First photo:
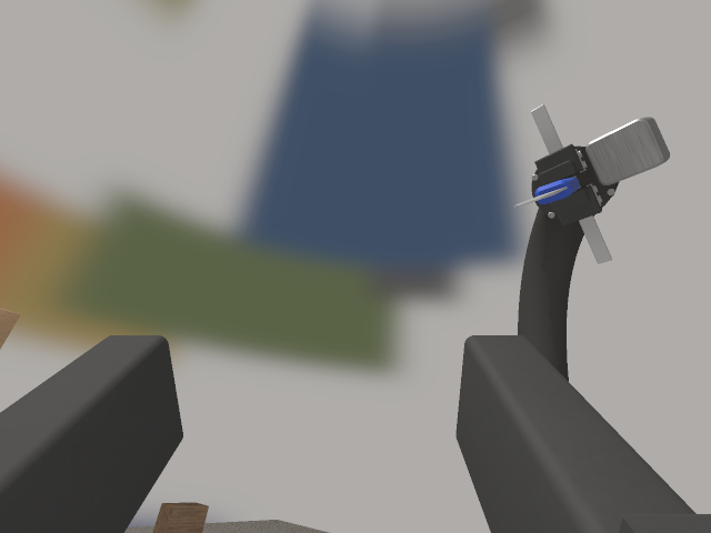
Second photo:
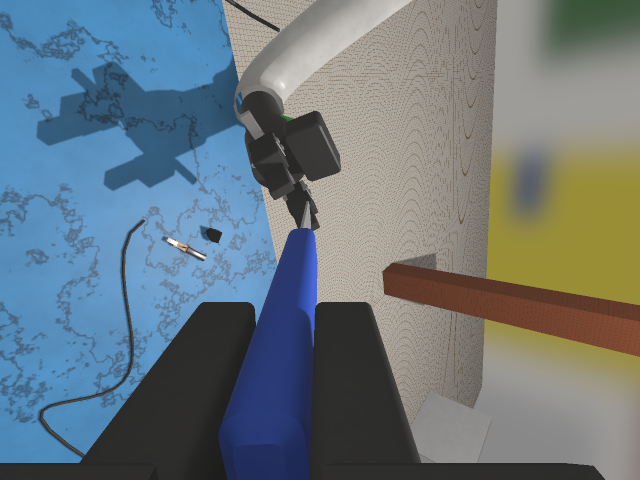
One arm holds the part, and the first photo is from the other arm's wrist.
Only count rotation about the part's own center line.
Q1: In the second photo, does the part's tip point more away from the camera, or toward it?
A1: Away
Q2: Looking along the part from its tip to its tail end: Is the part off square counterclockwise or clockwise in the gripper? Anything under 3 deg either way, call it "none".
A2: Clockwise
